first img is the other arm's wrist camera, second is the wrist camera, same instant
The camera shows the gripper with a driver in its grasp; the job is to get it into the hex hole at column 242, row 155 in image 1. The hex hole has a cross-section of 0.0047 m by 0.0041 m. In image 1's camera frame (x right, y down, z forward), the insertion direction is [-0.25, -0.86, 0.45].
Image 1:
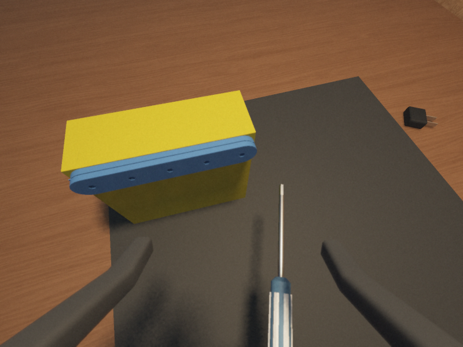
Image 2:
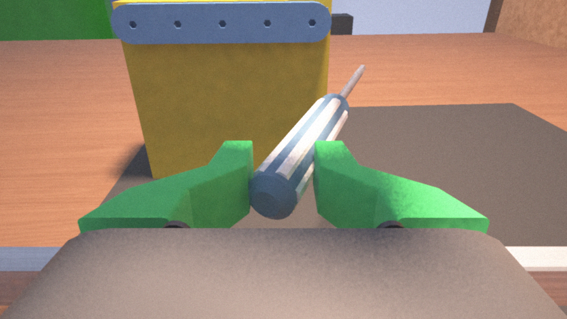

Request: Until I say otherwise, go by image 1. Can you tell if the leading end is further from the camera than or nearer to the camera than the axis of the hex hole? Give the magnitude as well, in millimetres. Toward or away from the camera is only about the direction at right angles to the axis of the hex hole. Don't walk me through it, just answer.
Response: 30.6 mm further

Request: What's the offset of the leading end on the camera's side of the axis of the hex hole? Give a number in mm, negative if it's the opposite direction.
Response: -30.6

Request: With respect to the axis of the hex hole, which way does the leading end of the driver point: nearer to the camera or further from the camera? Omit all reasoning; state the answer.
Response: Further

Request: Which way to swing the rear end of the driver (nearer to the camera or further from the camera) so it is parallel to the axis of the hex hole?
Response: Further

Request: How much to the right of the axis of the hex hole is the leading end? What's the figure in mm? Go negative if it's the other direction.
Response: 22.1

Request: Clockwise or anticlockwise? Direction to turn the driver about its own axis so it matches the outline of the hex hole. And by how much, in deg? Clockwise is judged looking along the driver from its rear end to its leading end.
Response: Can't tell exactly from this view: probably between 18 degrees clockwise and 17 degrees anticlockwise. I'd look again from closer, or from another side.

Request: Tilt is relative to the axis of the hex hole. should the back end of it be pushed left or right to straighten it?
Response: right
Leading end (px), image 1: (281, 185)
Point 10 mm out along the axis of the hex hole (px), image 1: (245, 165)
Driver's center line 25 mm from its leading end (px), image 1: (281, 212)
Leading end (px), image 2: (362, 67)
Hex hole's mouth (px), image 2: (312, 23)
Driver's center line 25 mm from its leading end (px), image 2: (355, 78)
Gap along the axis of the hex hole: 23.9 mm
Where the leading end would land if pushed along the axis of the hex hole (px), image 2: (355, 59)
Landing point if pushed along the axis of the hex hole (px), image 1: (272, 162)

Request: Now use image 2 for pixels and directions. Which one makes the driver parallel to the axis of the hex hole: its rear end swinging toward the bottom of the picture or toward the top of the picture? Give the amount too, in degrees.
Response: 0 degrees
